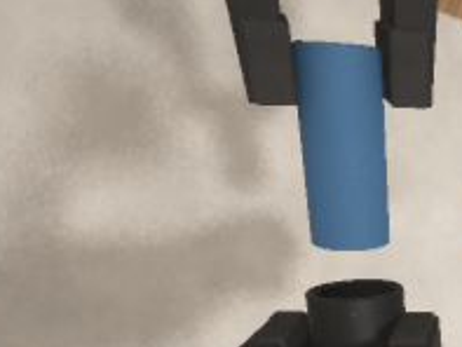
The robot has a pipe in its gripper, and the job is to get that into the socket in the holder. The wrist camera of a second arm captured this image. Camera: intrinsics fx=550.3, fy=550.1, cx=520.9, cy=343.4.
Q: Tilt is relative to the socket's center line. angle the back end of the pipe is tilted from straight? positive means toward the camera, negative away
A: +7.3°
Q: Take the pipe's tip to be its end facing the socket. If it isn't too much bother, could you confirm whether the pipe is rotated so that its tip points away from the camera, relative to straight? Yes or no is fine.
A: Yes
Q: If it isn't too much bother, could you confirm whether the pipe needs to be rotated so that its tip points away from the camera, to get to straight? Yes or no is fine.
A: No
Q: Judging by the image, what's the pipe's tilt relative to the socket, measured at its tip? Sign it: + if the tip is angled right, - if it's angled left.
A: -1.6°
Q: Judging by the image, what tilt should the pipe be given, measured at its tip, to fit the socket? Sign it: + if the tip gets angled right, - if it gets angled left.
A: 1.6°
